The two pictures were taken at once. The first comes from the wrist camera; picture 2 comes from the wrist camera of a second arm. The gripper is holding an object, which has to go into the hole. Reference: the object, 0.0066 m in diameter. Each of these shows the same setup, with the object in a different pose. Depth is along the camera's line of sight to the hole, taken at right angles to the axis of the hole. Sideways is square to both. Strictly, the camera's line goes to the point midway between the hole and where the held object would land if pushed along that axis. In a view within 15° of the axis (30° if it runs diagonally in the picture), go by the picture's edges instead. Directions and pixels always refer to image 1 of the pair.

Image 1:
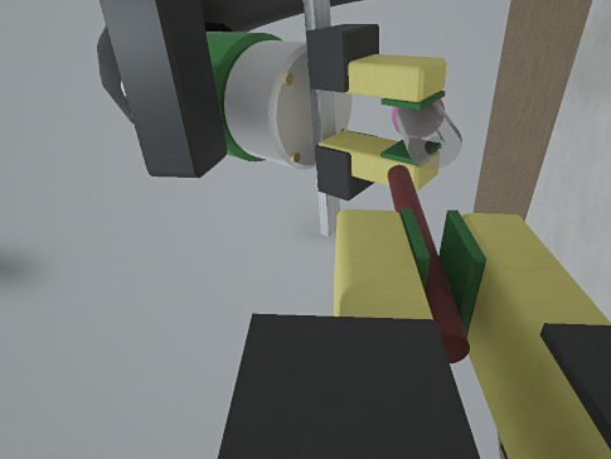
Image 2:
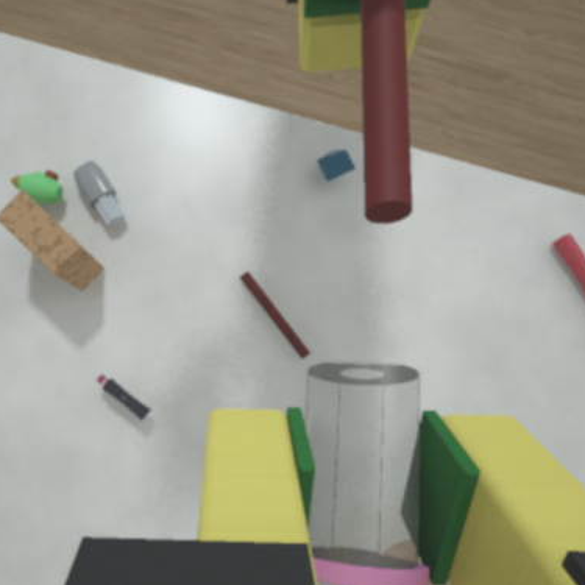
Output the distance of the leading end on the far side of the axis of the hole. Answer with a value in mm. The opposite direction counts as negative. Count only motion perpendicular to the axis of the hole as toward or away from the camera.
-7.0
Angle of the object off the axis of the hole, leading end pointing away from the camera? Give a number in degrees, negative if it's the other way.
4
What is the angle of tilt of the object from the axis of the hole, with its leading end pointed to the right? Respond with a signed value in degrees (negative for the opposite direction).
0
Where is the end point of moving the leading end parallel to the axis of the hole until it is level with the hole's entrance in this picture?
[389, 145]
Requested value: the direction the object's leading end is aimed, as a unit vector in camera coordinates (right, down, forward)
[0.05, -0.45, 0.89]
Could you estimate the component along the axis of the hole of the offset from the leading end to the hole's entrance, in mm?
20.4

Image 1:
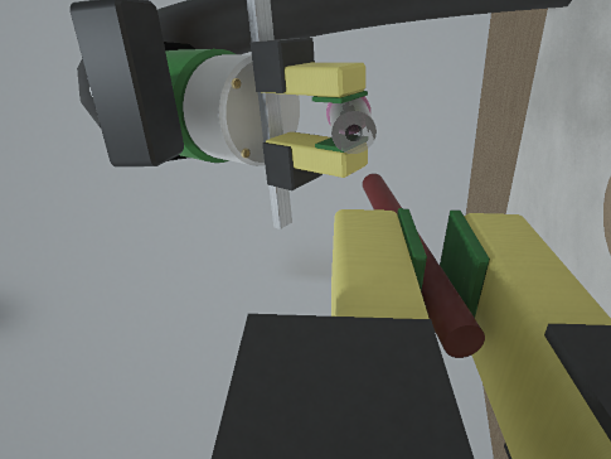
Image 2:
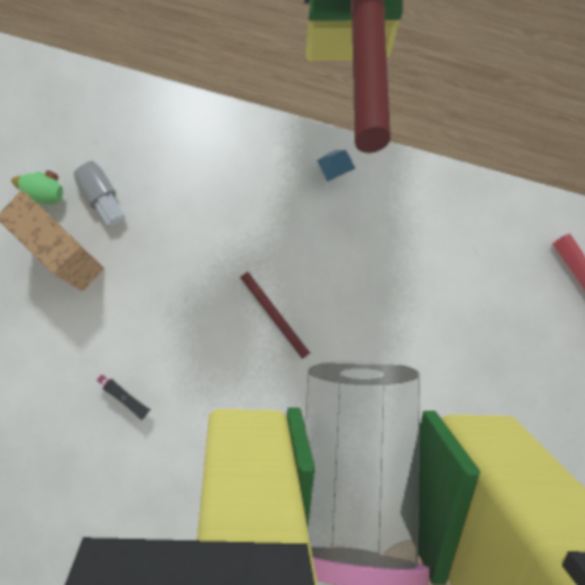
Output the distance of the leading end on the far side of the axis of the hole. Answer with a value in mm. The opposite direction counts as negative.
1.2
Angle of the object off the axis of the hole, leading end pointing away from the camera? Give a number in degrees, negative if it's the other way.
1
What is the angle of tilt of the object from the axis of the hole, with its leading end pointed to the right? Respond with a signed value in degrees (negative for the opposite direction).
-6
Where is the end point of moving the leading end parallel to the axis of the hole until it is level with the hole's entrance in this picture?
[358, 134]
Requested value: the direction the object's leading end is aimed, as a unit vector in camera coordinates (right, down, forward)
[-0.11, -0.38, 0.92]
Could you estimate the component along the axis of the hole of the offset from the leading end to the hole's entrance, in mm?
45.9

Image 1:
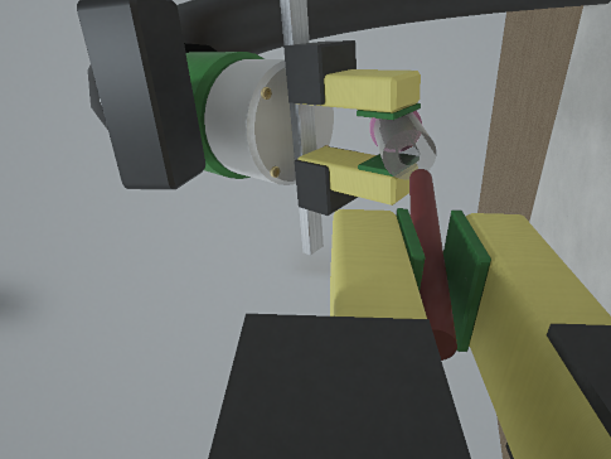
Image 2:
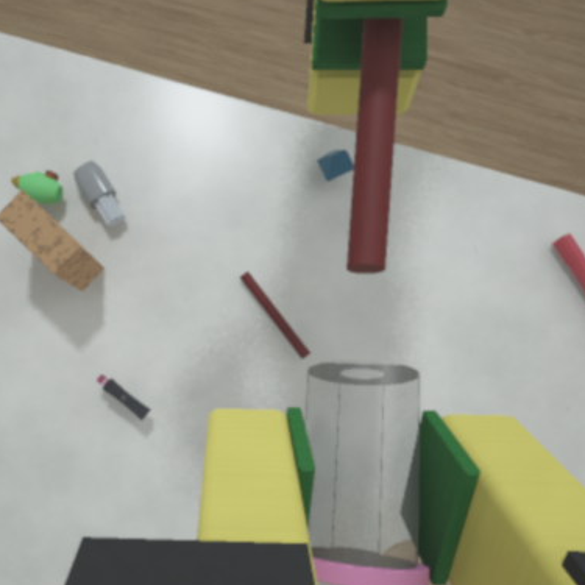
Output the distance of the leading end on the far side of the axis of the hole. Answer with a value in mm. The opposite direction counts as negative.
-0.1
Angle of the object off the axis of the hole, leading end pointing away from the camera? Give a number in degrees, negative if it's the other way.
5
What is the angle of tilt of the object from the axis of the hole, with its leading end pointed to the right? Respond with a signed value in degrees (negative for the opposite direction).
9
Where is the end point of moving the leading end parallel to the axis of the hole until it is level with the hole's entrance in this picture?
[409, 155]
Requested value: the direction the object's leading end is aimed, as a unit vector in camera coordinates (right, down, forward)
[0.19, -0.42, 0.89]
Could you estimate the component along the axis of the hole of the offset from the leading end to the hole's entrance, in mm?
18.8

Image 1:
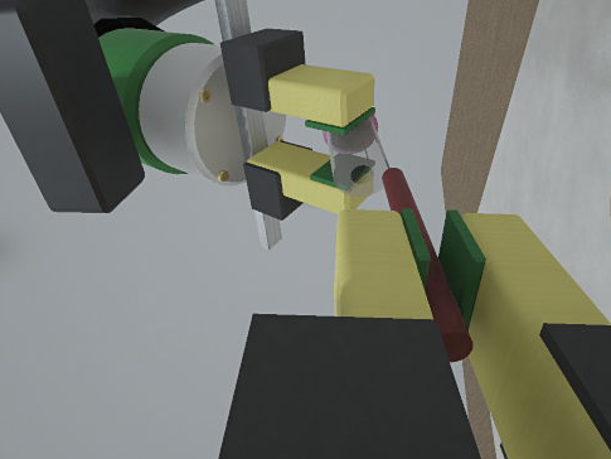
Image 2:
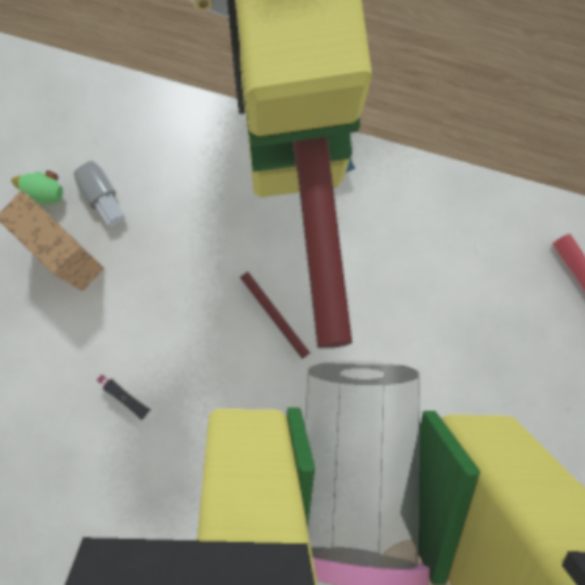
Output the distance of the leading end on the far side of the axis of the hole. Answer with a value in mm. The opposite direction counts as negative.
-0.8
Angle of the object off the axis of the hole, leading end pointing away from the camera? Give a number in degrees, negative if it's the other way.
11
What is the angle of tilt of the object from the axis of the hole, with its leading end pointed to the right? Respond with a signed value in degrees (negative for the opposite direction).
1
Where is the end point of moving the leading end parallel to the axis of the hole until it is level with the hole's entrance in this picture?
[388, 164]
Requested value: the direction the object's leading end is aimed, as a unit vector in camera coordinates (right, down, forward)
[0.02, -0.43, 0.90]
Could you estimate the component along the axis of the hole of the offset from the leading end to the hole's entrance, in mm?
7.1
